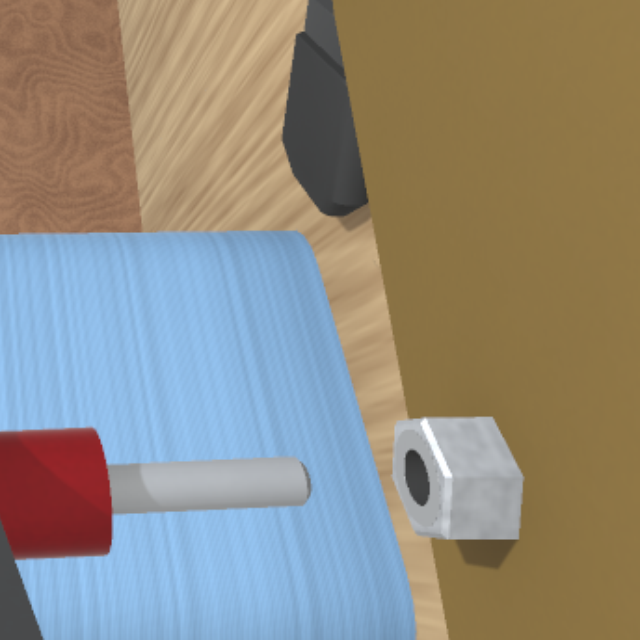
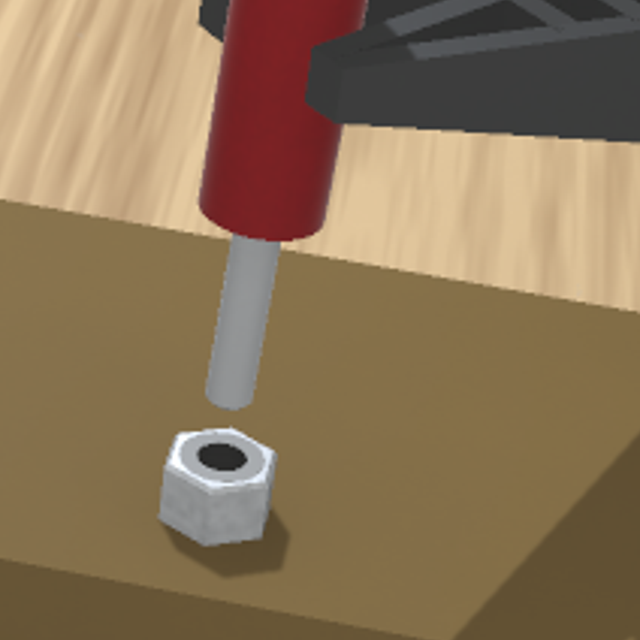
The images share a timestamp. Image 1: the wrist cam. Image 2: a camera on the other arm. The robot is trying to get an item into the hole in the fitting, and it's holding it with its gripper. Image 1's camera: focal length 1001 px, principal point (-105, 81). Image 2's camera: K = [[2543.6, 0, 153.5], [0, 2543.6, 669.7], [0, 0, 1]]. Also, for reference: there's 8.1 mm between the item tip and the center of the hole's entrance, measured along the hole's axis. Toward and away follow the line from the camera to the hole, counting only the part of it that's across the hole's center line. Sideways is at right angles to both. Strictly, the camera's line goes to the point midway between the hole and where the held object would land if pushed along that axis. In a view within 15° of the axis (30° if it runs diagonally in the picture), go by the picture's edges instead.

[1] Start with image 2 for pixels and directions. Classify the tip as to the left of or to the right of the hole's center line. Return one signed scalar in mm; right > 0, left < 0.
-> -0.1

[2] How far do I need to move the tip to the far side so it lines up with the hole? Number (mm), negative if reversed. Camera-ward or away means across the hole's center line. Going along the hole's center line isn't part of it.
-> 3.6

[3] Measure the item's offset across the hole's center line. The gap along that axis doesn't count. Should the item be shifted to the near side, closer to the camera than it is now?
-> No

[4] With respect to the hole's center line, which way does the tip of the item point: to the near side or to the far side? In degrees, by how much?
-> 2° to the near side

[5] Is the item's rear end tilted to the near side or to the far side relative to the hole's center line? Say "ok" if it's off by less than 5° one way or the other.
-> ok
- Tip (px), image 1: (304, 480)
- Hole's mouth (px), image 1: (416, 477)
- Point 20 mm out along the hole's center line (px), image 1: (175, 479)
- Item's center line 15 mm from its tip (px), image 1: (132, 488)
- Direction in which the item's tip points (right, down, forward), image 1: [1.00, -0.04, 0.02]
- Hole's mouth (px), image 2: (221, 457)
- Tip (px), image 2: (227, 401)
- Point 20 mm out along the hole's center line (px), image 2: (248, 256)
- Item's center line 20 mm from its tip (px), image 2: (265, 187)
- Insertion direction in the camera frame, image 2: [-0.09, 0.77, 0.63]
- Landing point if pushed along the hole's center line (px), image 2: (217, 480)
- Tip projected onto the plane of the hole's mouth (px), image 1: (398, 479)

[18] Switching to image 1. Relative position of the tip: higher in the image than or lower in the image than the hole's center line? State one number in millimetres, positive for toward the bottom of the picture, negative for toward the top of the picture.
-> 0.2
